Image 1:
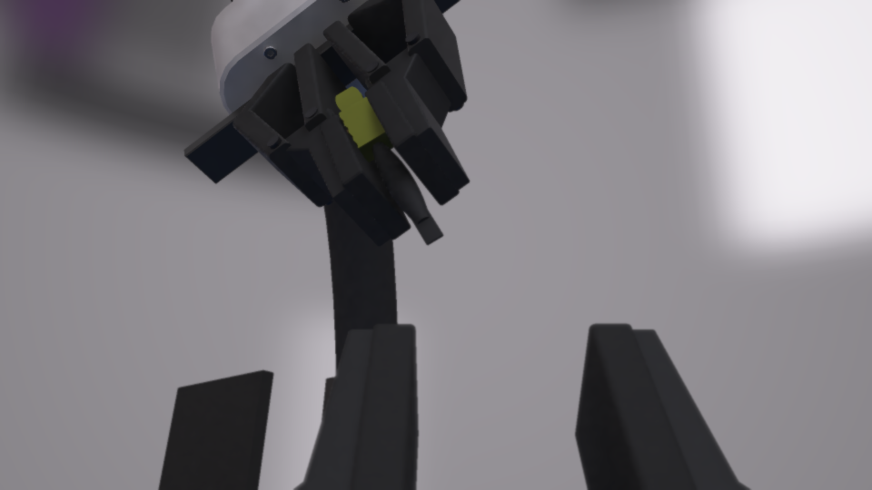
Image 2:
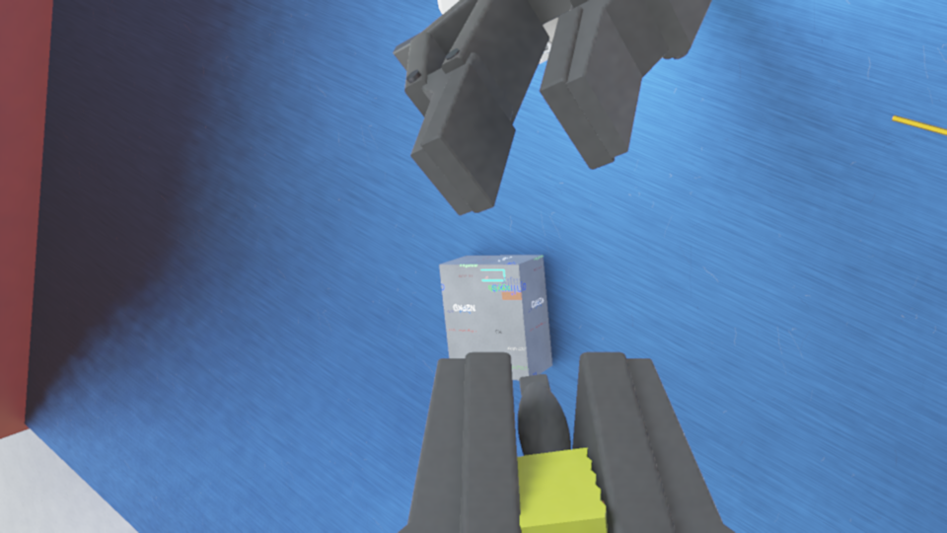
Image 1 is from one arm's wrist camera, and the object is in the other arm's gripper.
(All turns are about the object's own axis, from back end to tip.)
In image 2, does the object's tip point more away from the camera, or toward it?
away

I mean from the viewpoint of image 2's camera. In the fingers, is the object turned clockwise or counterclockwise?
counterclockwise

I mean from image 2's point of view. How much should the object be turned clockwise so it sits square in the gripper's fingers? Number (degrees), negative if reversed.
8
